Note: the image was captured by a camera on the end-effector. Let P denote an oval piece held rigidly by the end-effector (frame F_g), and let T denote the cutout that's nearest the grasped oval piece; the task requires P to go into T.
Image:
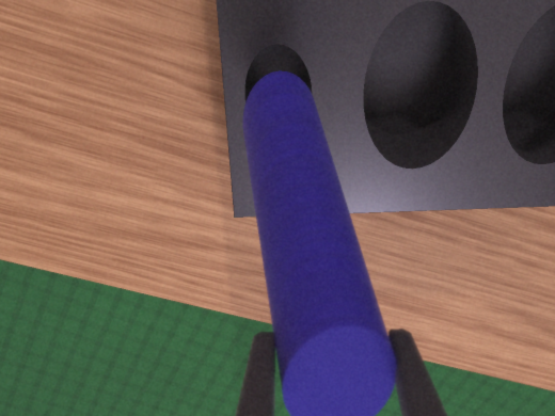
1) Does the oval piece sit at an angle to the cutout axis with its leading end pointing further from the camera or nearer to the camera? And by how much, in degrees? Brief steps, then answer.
Leading end at (280, 124)
50 mm back along its center line: (304, 229)
If it were straight, that would be at (285, 204)
The difference has a component of 27.1 px further from the camera
At about 3.73 px/mm, that's 27.1 / 3.73 = 7.3 mm
Its rear end leans asin(7.3 / 50) = 8° that way, so its leading end points nearer to the camera
Final answer: 8° nearer
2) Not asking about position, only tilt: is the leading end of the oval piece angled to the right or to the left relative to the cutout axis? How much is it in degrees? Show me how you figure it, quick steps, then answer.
Leading end at (280, 124)
50 mm back along its center line: (304, 229)
If it were straight, that would be at (285, 204)
The difference has a component of 18.0 px to the right
At about 4.2 px/mm, that's 18.0 / 4.2 = 4.3 mm
Its rear end leans asin(4.3 / 50) = 5° that way, so its leading end points to the left
Final answer: 5° left
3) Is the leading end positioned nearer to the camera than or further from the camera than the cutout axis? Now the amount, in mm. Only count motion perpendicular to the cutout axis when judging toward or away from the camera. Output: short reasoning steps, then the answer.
Leading end at (280, 124), cutout at (278, 95)
Gap along the axis ≈ 31.3 mm
Pushed straight in, it lands at (278, 88)
Its miss has a component of 6.7 px nearer to the camera
Scale that way ≈ 3.02 px/mm
Offset = 6.7 / 3.02 = 2.2 mm
Final answer: 2.2 mm nearer
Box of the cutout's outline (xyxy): [244, 44, 311, 142]
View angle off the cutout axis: 19°
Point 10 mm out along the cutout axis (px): (279, 106)
